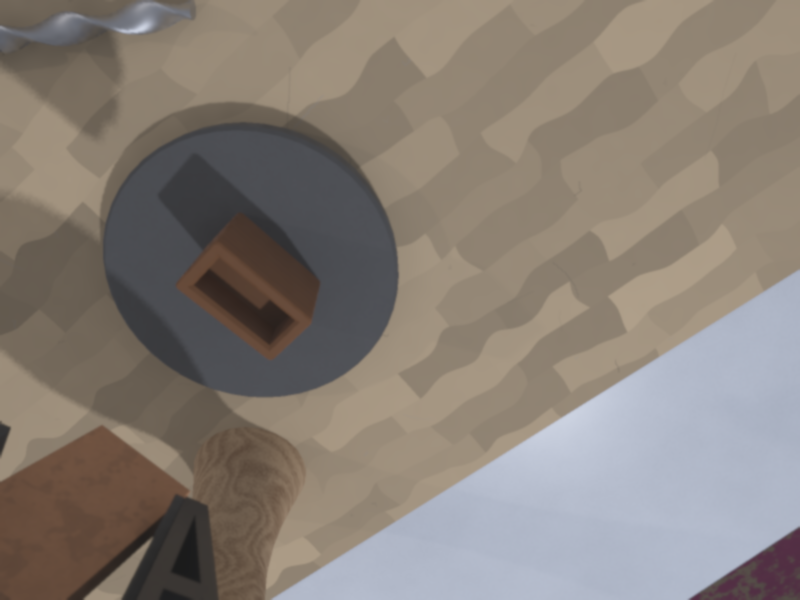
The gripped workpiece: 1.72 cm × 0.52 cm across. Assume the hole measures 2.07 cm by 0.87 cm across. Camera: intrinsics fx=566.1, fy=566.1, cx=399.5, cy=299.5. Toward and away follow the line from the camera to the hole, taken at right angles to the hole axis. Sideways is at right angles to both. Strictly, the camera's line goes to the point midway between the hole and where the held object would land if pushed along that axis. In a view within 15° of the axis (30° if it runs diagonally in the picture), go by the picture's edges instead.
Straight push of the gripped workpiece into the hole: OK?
No. Swing the gripped workpiece's back end 21.1 degrees right, pivoting on its tip. Twist it 16.2 degrees clockwise, as seen from its back end. Move the gripped workpiece 2.3 mm right and 11.5 mm towards the camera. Then push it straight in.
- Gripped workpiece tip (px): (144, 466)
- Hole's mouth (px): (244, 304)
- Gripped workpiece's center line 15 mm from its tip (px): (63, 523)
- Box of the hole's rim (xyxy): [192, 258, 295, 347]
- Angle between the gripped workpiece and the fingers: 18.6 degrees
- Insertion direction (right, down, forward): [-0.04, -0.42, 0.91]
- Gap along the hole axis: 40.1 mm
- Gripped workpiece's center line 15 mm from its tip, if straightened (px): (101, 545)
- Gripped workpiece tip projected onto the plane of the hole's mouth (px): (212, 341)
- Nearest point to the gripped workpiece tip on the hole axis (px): (187, 419)
